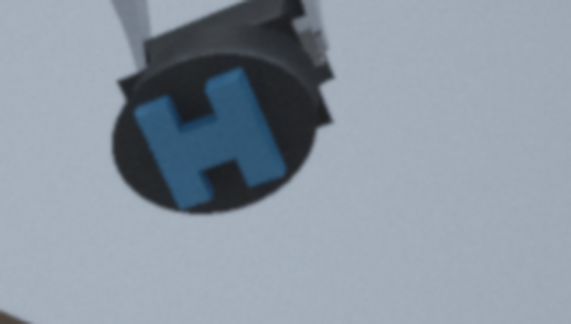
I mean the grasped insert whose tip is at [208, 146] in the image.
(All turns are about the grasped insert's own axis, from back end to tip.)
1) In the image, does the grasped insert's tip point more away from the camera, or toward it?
toward
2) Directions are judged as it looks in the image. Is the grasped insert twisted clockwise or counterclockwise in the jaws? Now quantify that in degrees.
1.0° counterclockwise
